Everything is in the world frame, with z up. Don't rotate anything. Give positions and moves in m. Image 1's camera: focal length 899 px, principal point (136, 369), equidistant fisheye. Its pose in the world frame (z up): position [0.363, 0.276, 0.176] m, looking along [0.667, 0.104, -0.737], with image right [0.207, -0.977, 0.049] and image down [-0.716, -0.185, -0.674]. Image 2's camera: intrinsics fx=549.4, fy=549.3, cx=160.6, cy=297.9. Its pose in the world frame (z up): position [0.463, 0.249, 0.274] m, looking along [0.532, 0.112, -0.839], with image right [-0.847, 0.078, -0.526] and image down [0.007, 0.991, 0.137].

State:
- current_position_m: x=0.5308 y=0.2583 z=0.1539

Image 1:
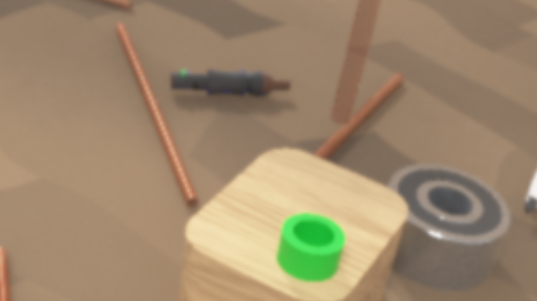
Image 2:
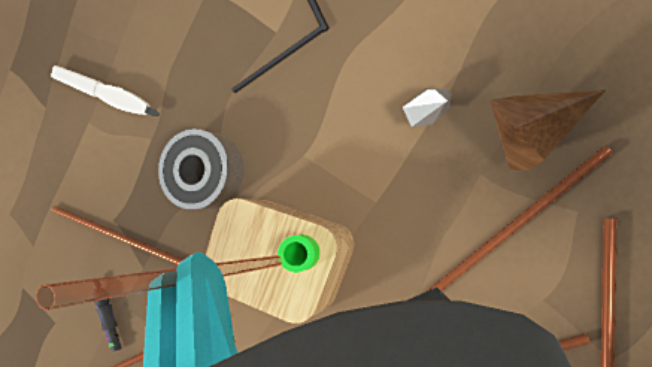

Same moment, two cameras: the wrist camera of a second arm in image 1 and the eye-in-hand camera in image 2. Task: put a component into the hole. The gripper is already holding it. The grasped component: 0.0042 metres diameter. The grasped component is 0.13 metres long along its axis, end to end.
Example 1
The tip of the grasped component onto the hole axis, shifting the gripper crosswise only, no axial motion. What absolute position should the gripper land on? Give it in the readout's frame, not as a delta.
x=0.5357 y=0.2581 z=0.1539

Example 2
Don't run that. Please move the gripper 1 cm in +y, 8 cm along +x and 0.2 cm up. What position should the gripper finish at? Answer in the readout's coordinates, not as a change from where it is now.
x=0.6108 y=0.2683 z=0.1559
